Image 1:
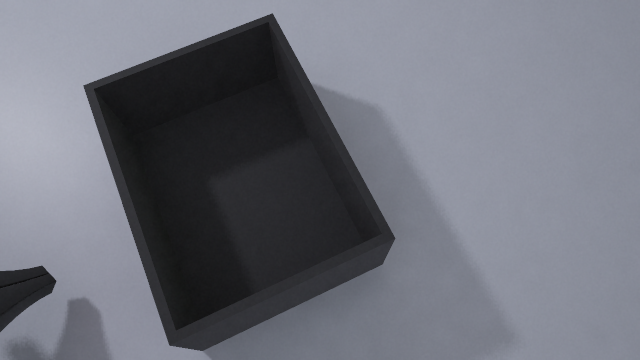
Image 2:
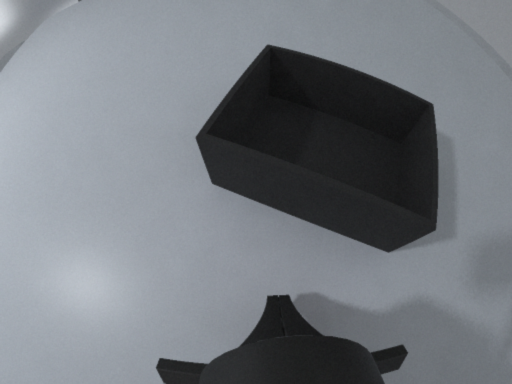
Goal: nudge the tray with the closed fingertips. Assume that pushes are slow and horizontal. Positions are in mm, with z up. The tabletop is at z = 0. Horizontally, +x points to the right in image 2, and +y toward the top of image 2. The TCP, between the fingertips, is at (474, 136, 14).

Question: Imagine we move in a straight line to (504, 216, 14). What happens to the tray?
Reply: It slides along with almost no turn.

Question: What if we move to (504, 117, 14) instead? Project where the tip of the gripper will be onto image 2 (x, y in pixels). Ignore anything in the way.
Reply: (335, 331)

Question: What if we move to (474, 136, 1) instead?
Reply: (276, 300)

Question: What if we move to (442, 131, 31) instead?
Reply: (209, 310)

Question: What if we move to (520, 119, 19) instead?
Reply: (367, 325)

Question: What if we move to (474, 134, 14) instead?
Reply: (278, 304)

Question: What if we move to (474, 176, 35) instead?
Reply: (279, 215)
